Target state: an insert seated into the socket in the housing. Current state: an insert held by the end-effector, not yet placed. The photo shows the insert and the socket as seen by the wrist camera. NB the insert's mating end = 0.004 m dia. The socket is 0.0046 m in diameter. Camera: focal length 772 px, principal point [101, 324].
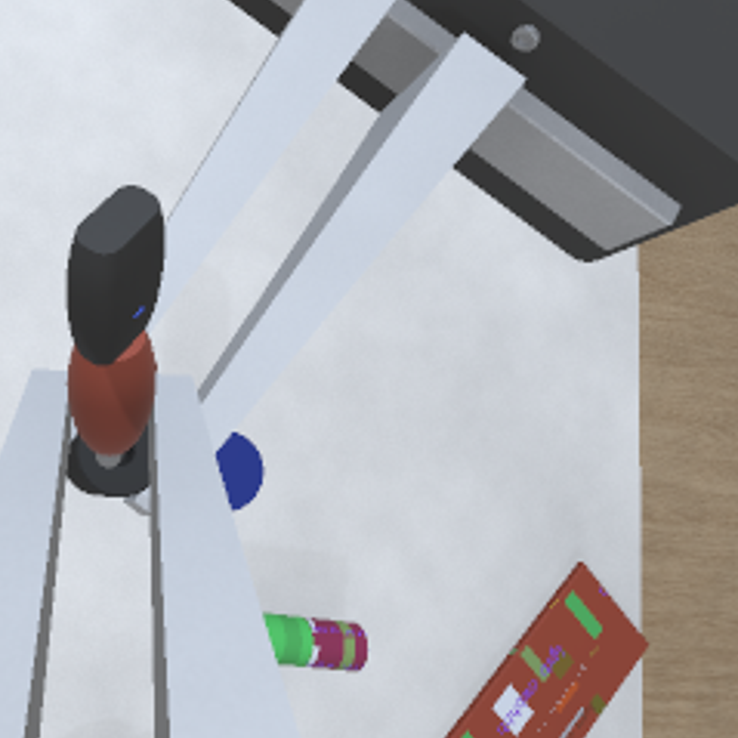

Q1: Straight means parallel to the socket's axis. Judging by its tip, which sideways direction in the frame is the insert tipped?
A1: Right
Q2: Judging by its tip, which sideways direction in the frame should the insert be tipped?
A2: Left
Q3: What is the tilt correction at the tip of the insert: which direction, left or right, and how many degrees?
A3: Left, 7°
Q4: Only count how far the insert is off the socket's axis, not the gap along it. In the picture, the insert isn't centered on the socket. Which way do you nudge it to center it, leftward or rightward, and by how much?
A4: Rightward, 2.4 mm
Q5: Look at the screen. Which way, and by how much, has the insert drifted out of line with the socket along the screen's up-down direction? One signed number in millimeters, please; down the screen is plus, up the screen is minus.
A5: +0.8 mm
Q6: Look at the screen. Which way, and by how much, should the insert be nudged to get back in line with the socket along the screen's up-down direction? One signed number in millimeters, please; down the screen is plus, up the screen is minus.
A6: -0.8 mm
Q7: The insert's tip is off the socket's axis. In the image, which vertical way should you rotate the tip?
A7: Up
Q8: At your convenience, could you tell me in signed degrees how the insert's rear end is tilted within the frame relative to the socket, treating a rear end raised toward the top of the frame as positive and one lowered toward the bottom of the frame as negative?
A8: +23°
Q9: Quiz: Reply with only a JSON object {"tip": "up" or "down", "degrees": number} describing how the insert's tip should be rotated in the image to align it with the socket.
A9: {"tip": "up", "degrees": 23}
